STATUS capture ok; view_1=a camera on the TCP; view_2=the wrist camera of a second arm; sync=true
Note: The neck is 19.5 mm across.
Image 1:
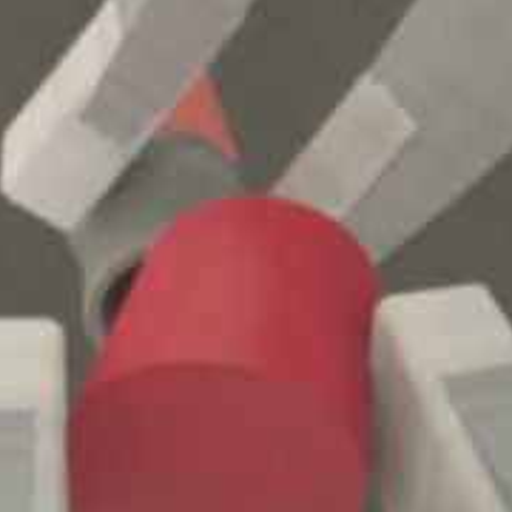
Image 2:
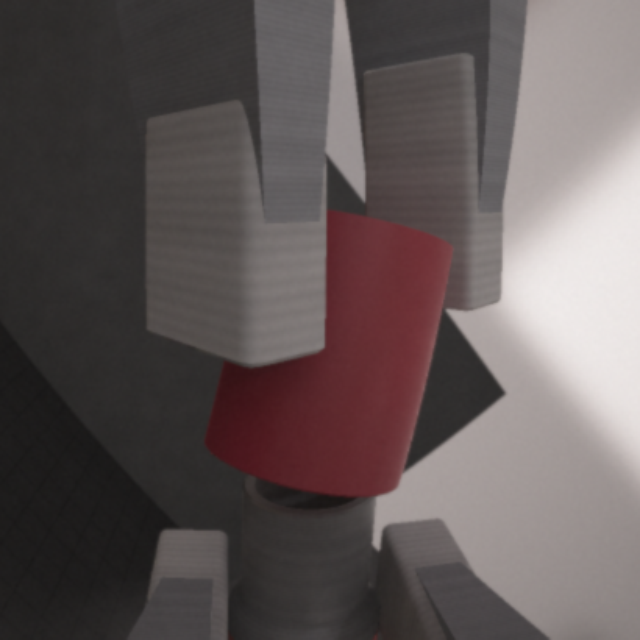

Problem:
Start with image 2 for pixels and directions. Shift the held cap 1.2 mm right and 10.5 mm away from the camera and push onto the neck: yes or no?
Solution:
No. Tilt the held cap's back end 12° left and 11° towards the camera, pivoting on its leading end. Then make that move, and slide it straight on.
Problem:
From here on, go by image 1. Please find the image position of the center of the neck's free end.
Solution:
[171, 312]
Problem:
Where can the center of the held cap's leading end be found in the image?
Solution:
[259, 297]
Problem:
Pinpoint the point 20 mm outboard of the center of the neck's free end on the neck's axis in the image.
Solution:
[188, 420]
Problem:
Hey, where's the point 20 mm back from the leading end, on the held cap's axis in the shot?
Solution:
[228, 409]
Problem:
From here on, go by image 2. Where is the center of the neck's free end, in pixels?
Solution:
[310, 483]
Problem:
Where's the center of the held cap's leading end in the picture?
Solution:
[301, 463]
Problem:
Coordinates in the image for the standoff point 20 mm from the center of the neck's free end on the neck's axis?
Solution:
[314, 353]
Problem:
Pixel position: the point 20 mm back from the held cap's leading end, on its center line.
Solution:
[339, 310]
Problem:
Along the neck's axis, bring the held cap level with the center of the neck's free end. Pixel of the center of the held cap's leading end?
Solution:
[299, 518]
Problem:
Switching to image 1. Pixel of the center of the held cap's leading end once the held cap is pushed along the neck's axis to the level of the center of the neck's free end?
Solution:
[248, 259]
